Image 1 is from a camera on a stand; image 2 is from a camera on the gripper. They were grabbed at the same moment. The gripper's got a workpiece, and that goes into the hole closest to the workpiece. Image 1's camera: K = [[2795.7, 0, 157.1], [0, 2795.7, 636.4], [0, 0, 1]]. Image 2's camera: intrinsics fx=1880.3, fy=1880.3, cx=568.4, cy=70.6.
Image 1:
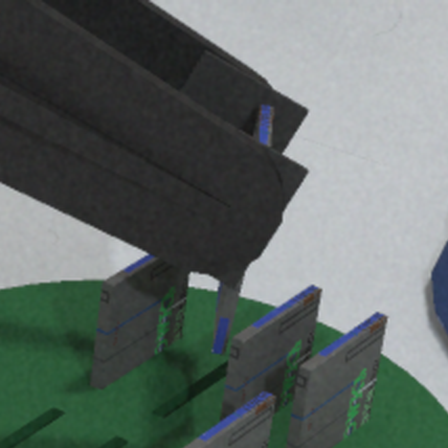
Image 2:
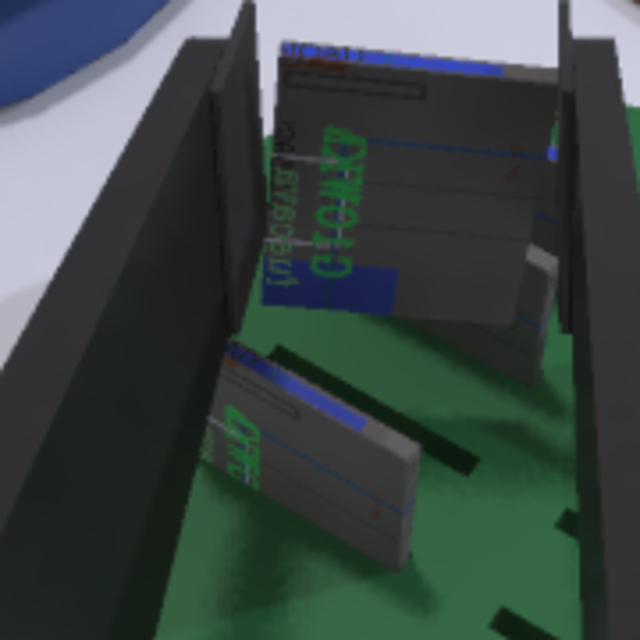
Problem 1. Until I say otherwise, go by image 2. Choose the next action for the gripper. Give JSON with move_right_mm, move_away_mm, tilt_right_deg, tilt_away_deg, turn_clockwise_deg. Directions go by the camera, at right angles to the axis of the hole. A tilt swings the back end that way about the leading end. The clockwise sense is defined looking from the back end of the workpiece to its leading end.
{"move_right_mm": -0.9, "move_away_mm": -2.0, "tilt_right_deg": -3, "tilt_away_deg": -5, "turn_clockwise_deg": 30}

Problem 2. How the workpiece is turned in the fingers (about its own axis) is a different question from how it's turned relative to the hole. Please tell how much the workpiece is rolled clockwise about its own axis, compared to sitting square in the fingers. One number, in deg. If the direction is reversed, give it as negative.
-0.5
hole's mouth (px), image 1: (198, 387)
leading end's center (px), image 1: (221, 315)
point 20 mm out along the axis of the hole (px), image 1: (213, 280)
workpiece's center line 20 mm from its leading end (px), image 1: (248, 208)
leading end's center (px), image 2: (387, 308)
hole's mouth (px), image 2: (370, 409)
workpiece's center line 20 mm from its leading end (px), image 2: (408, 161)
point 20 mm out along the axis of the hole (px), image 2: (378, 290)
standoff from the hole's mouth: 14 mm
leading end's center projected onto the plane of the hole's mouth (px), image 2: (381, 392)
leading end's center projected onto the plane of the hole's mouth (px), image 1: (210, 391)

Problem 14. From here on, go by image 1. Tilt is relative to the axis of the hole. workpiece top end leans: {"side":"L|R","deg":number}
{"side":"R","deg":4.7}
